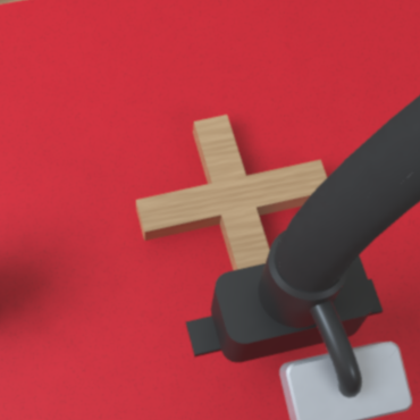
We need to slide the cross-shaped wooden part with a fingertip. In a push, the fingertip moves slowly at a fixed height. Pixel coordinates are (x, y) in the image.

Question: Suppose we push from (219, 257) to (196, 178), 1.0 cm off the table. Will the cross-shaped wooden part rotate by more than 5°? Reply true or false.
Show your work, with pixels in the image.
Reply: In the image, it goes mostly up.
The center of mass is at (233, 200).
The push's line passes left of the center of mass.
Pushing up, left of the center of mass, turns it clockwise.
Answer: true
